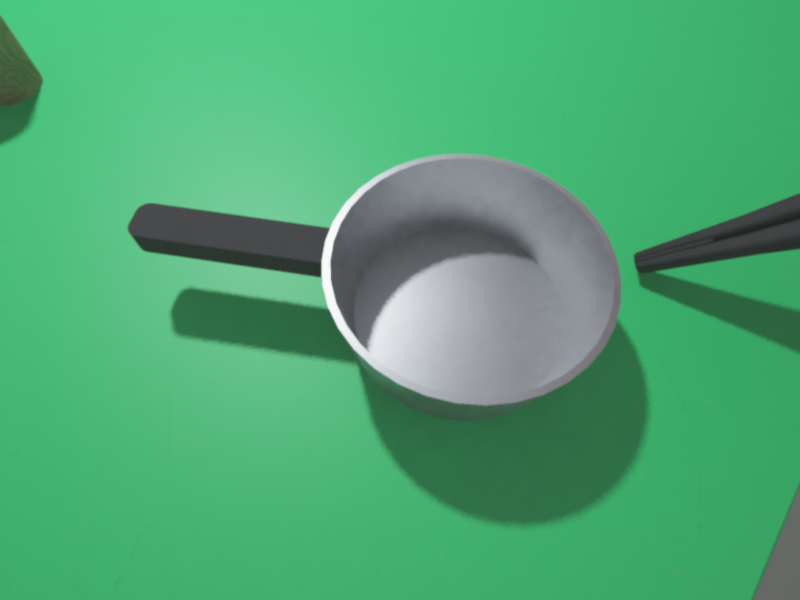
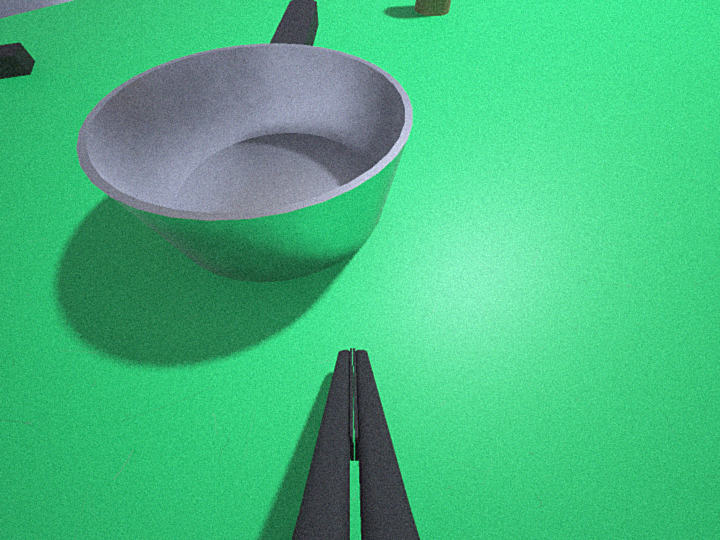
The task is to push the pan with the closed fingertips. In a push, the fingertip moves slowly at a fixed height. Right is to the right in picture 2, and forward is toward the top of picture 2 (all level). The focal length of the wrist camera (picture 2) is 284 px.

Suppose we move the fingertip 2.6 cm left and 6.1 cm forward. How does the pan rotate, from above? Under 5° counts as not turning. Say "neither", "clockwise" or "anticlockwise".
neither
